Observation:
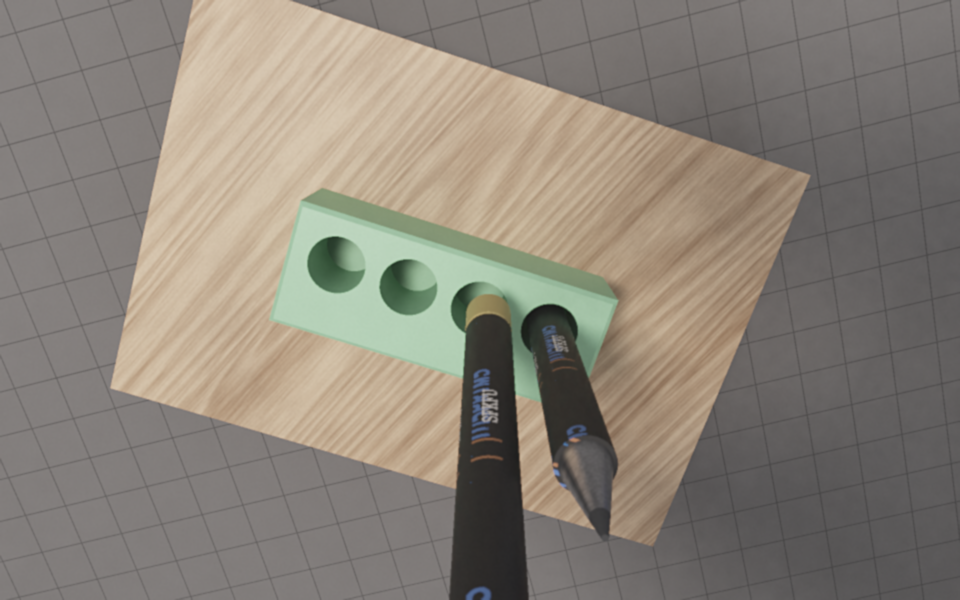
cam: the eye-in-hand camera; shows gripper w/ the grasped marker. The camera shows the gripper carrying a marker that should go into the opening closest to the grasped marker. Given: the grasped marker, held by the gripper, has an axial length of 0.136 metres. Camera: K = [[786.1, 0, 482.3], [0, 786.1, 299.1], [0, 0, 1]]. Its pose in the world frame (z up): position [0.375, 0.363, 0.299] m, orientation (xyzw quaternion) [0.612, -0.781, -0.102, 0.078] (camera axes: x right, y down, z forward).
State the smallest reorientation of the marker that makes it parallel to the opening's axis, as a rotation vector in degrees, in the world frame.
[2, 8, 0]

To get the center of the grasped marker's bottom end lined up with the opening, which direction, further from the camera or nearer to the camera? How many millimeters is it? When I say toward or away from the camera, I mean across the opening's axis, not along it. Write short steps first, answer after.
Leading end at (488, 312), opening at (479, 309)
Gap along the axis ≈ 10.1 mm
Pushed straight in, it lands at (488, 302)
Its miss has a component of 6.6 px nearer to the camera
Scale that way ≈ 3.43 px/mm
Offset = 6.6 / 3.43 = 1.9 mm
So: further, 1.9 mm

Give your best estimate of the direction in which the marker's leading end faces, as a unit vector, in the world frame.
[0.14, -0.04, -0.99]

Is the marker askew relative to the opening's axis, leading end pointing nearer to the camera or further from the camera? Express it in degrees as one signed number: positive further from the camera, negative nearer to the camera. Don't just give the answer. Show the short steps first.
If it were straight, the marker would be seen about 16° from end-on
It's seen about 24° from end-on
Its back end leans 24 - 16 = 8° further from the camera, so its leading end points nearer to the camera
So: -8

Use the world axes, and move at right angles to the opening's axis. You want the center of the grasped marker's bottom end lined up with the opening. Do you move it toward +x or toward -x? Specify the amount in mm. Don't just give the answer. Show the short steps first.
Move to the right ≈ -2.5 mm, along [-0.24, -0.97, 0.00]
Move further from the camera ≈ 1.9 mm, along [-0.97, 0.24, 0.00]
x: -2.5 × -0.24 + 1.9 × -0.97 = -1.2 mm
So: -x, 1.2 mm

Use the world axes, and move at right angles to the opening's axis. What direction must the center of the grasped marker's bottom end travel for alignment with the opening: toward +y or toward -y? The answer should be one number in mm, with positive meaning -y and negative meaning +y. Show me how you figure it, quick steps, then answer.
Move to the right ≈ -2.5 mm, along [-0.24, -0.97, 0.00]
Move further from the camera ≈ 1.9 mm, along [-0.97, 0.24, 0.00]
y: -2.5 × -0.97 + 1.9 × 0.24 = 2.9 mm
So: -2.9

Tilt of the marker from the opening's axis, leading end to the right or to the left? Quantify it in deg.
0°
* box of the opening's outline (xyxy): [450, 281, 508, 337]
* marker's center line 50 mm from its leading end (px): (488, 409)
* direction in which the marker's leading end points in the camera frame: [0.01, -0.39, 0.92]
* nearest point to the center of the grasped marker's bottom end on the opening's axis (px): (479, 319)
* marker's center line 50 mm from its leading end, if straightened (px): (489, 377)
